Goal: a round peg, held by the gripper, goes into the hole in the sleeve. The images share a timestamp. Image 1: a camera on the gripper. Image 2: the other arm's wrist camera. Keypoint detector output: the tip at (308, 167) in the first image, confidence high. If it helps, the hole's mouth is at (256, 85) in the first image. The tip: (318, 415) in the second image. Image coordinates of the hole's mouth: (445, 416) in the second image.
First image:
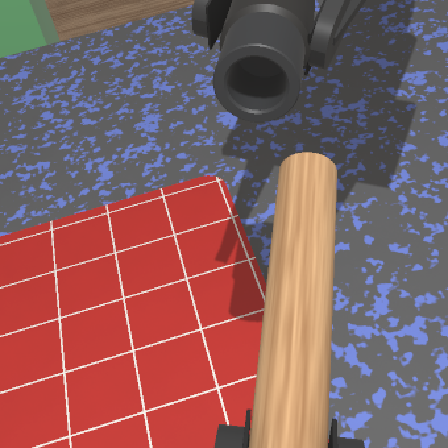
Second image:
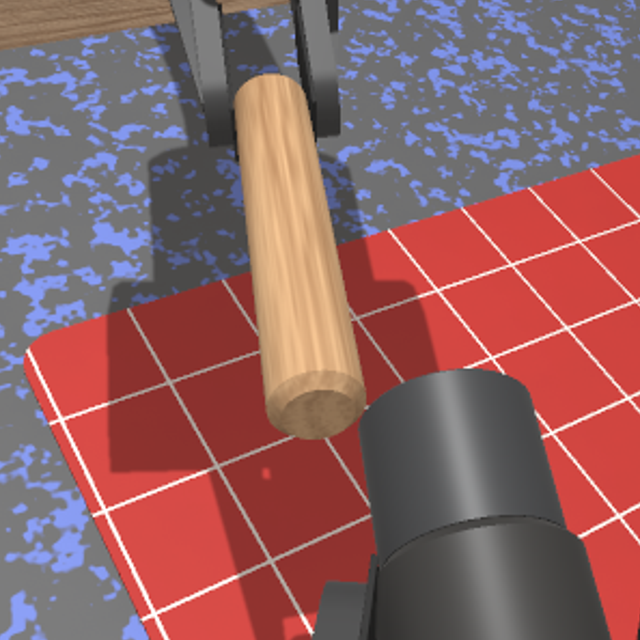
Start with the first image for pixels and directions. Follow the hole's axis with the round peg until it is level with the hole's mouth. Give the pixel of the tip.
(310, 141)
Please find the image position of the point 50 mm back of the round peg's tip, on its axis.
(296, 334)
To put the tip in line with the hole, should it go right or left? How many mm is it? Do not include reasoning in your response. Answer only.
Left, 16.8 mm
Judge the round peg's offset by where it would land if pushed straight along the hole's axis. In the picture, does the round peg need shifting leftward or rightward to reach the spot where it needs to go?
It needs shifting leftward.
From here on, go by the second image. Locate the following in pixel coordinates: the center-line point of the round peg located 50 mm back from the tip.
(286, 208)
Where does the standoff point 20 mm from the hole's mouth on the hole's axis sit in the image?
(419, 296)
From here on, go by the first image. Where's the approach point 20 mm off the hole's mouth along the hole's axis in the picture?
(247, 127)
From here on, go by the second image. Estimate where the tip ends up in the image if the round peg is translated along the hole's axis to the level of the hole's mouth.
(327, 488)
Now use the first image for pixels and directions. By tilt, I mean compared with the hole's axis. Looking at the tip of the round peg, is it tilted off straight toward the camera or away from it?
Toward
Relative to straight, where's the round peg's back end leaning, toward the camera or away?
It's leaning away from the camera.
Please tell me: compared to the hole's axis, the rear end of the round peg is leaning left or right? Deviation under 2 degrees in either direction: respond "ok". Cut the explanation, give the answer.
ok
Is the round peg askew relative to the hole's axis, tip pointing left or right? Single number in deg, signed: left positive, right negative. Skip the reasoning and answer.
+1
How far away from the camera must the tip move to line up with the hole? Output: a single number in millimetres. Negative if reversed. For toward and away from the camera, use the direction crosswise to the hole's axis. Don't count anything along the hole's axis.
-15.1
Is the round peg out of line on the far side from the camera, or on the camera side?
On the far side from the camera, 15.1 mm.
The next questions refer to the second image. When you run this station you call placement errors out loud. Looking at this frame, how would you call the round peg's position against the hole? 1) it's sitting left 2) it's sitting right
1
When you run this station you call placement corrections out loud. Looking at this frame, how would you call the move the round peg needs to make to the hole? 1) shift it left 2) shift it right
2
